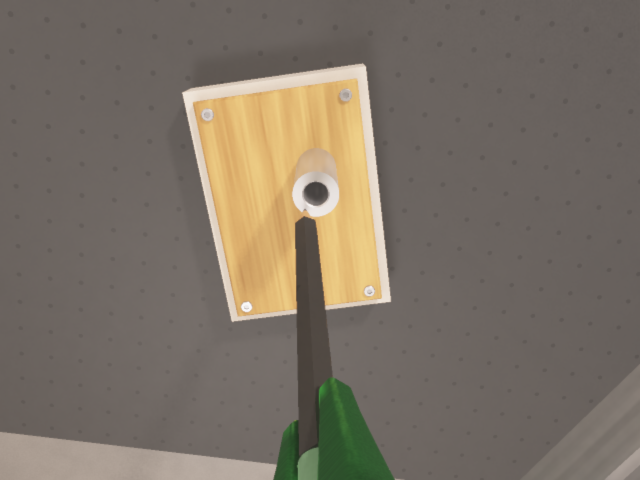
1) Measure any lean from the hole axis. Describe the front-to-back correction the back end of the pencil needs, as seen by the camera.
Leaning toward the camera
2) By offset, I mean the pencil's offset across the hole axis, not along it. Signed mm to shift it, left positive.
-4 mm
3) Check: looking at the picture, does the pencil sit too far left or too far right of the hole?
Too far left
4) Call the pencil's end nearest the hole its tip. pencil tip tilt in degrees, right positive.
-3
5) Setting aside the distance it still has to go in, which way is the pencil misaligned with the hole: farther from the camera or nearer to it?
Farther
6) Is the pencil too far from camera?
Yes
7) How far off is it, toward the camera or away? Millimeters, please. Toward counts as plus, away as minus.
-6 mm
